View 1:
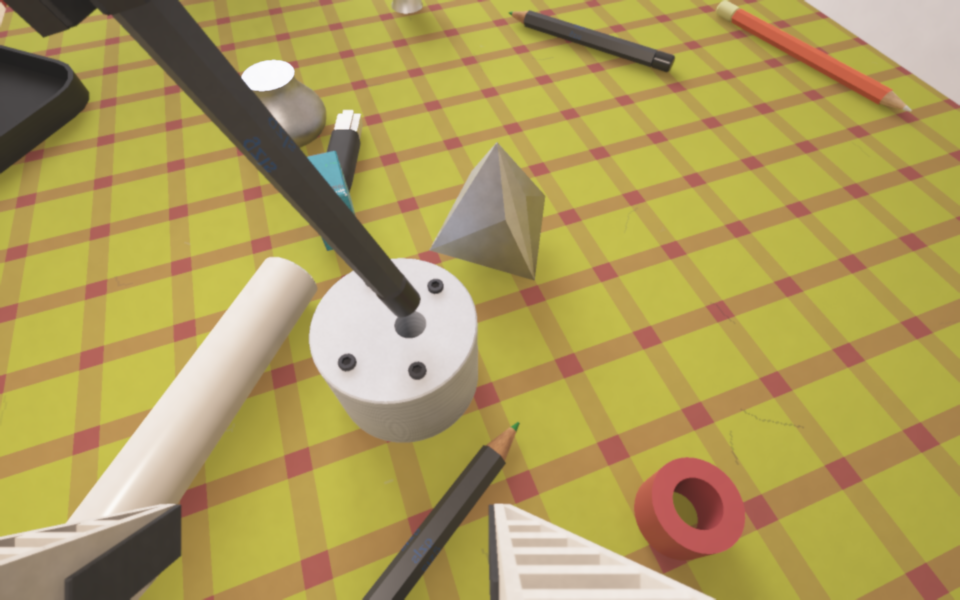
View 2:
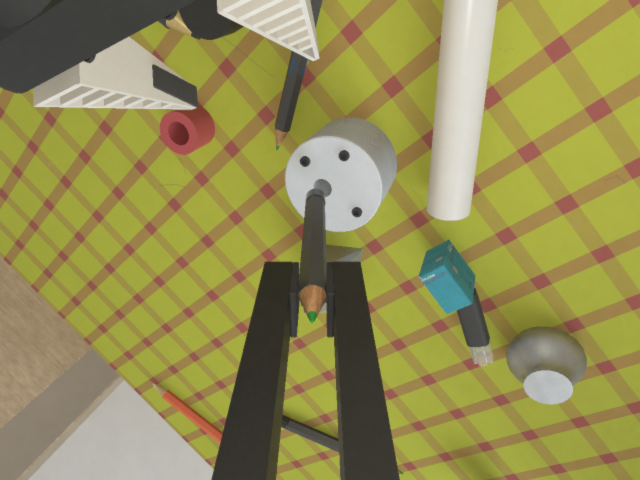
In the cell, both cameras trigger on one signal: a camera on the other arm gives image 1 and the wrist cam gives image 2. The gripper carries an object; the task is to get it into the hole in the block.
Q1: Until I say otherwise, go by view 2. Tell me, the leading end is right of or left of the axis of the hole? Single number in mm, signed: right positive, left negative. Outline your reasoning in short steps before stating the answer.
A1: Leading end at (315, 197), hole at (322, 188)
Gap along the axis ≈ 10.2 mm
Pushed straight in, it lands at (322, 189)
Its miss has a component of 0.2 px left
Scale that way ≈ 1.83 px/mm
Offset = 0.2 / 1.83 = 0.1 mm
Answer: -0.1

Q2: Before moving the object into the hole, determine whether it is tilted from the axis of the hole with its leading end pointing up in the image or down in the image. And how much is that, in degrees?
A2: 6° down

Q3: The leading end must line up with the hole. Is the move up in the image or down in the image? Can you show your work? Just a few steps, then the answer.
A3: Leading end at (315, 197), hole at (322, 188)
Gap along the axis ≈ 10.2 mm
Pushed straight in, it lands at (322, 189)
Its miss has a component of 1.4 px down in the image
Scale that way ≈ 1.78 px/mm
Offset = 1.4 / 1.78 = 0.8 mm
Answer: Up
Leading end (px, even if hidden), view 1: (407, 305)
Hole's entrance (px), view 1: (410, 324)
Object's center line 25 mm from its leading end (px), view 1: (362, 253)
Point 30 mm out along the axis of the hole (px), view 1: (396, 266)
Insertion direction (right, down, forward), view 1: [0.00, 0.54, 0.84]
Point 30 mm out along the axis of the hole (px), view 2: (301, 212)
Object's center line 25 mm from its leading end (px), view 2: (315, 214)
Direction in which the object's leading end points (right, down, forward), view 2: [0.00, -0.40, 0.92]
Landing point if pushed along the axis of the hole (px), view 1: (411, 322)
